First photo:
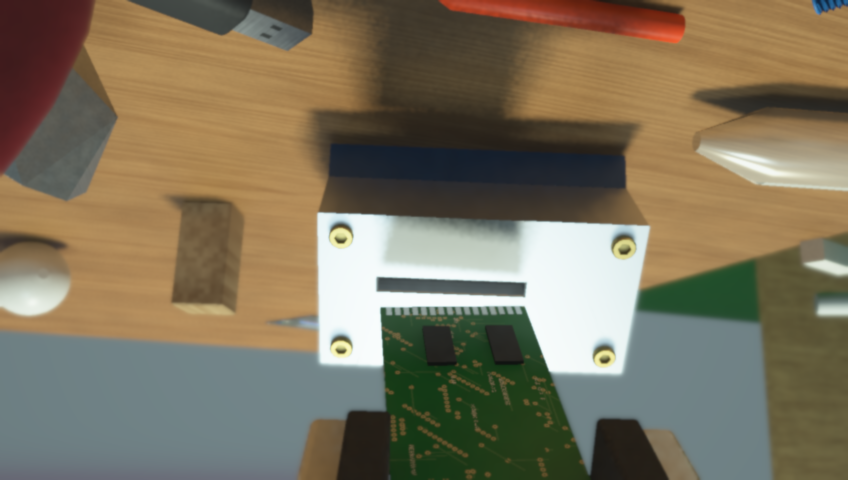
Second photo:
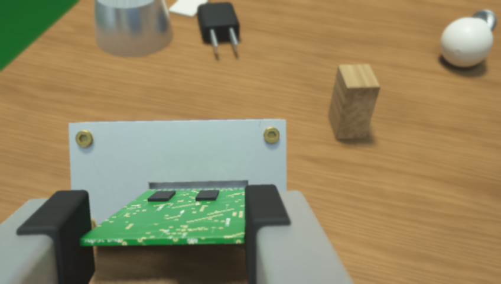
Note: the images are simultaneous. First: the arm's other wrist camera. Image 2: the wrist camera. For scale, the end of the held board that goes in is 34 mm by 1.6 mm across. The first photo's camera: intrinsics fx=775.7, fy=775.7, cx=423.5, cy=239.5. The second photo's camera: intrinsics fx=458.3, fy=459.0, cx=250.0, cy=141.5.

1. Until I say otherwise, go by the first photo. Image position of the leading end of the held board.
(452, 308)
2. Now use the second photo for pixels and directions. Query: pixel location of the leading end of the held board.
(198, 190)
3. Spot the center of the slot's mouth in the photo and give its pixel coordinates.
(199, 186)
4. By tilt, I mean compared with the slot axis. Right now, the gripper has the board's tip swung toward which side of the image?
Right
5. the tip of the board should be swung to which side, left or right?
left
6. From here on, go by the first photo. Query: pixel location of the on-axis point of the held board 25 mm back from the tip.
(466, 372)
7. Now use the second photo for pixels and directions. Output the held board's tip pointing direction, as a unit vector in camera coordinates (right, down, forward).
[0.00, -0.06, 1.00]
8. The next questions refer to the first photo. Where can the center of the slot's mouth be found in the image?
(451, 286)
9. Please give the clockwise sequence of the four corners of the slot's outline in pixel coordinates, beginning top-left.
(377, 277), (525, 283), (524, 296), (377, 290)
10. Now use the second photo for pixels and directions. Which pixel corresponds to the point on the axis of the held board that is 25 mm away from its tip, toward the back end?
(187, 204)
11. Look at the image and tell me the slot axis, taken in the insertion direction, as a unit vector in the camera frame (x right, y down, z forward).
[-0.08, -0.06, 1.00]
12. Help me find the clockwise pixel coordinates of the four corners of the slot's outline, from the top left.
(149, 182), (248, 180), (248, 190), (149, 193)
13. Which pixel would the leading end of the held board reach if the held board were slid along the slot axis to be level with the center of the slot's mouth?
(199, 186)
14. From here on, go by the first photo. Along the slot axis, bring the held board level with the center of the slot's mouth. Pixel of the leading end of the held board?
(451, 287)
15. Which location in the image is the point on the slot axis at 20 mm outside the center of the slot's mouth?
(454, 331)
